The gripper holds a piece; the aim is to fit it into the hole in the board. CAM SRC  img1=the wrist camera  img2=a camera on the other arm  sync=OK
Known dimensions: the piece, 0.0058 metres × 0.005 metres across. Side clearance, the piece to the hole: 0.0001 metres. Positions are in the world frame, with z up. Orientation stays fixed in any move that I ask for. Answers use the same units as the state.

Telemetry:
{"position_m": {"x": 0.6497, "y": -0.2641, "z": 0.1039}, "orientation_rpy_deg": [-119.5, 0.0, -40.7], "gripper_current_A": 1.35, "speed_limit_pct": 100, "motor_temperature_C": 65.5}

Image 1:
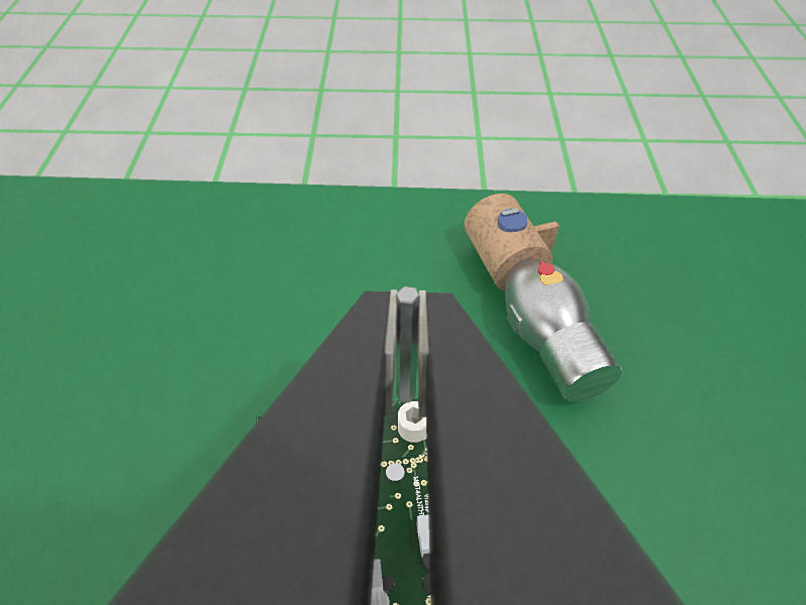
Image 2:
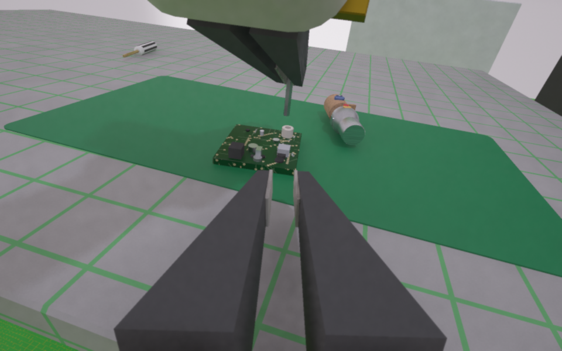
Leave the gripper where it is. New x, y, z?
{"x": 0.6497, "y": -0.2641, "z": 0.1039}
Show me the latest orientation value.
[-119.5, 0.0, -40.7]
